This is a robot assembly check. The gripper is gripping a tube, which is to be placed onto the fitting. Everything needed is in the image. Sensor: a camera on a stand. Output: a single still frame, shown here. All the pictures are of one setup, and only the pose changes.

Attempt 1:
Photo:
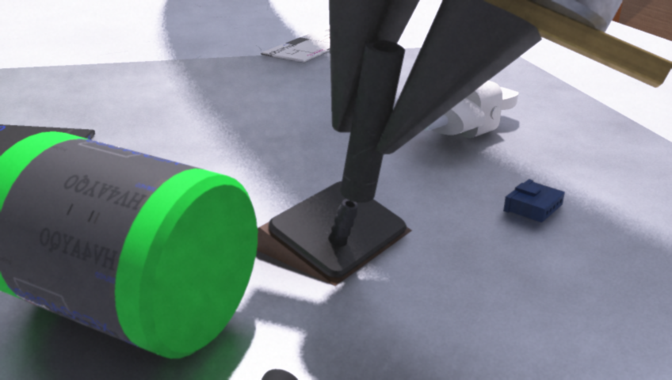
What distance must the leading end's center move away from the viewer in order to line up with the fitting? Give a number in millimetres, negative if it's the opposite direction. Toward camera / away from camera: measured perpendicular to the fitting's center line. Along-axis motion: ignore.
0.6
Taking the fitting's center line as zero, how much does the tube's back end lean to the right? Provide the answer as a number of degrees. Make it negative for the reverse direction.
-7
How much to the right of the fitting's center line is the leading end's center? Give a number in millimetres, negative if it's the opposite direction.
1.0
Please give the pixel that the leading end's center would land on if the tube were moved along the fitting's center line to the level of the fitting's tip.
(352, 206)

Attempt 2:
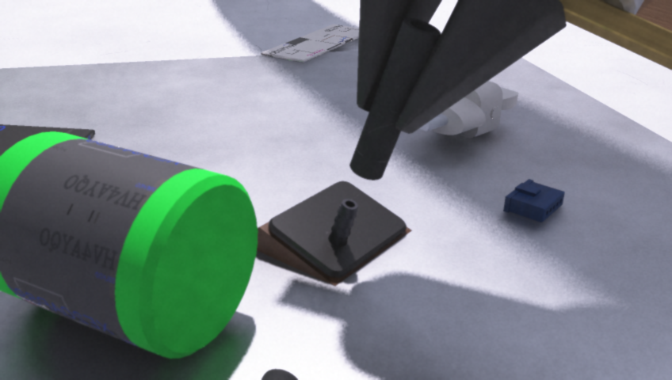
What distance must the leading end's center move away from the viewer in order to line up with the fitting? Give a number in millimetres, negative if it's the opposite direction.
-3.2
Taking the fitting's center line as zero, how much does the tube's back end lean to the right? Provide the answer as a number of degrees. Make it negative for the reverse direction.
2
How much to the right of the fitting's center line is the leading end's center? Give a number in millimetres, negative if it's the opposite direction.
1.2
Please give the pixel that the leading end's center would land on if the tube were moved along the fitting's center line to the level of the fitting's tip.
(355, 199)

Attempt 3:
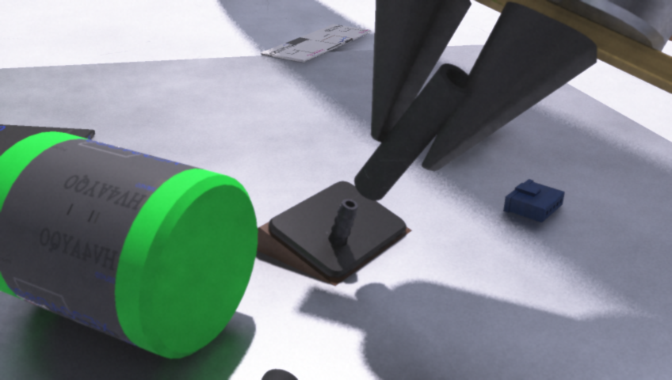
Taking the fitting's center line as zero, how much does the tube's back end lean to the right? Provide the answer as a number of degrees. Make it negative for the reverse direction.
15
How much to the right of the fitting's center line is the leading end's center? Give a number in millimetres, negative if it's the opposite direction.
3.7
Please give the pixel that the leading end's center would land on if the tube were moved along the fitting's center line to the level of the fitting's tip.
(361, 206)

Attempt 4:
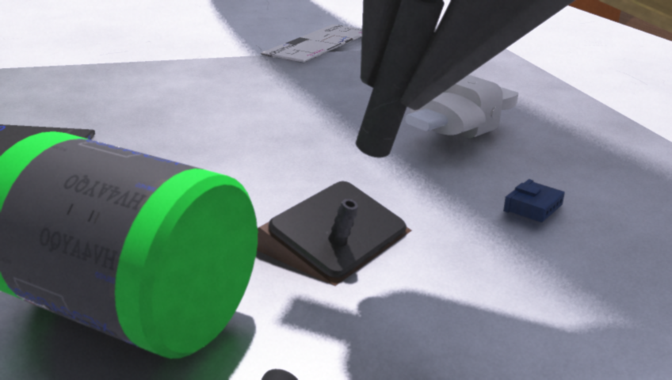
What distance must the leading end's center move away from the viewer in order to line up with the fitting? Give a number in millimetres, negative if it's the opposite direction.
-2.1
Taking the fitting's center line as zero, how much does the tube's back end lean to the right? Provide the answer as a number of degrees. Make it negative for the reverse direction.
0
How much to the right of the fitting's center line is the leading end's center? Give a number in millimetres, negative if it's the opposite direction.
0.9
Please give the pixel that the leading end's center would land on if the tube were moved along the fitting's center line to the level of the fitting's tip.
(354, 201)
